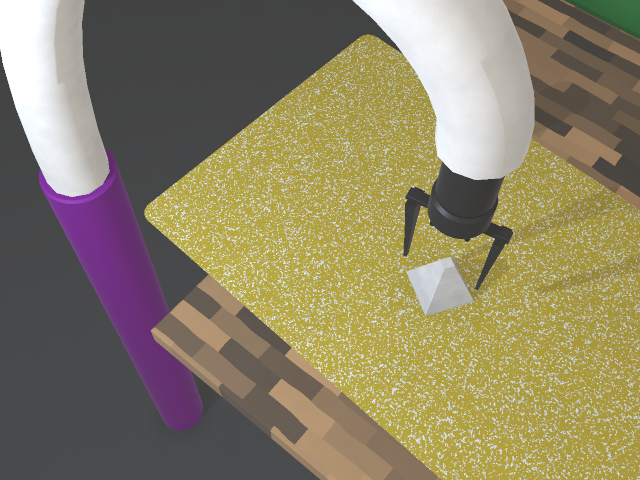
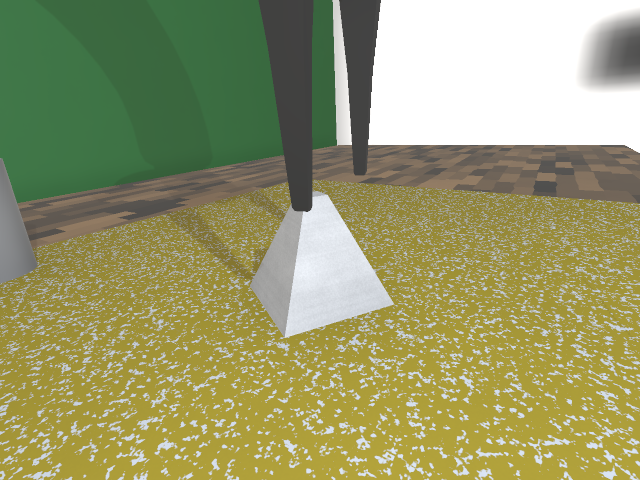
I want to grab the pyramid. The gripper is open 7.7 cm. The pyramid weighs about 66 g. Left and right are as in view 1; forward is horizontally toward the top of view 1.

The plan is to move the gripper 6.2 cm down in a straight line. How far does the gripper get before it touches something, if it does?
About 5.8 cm
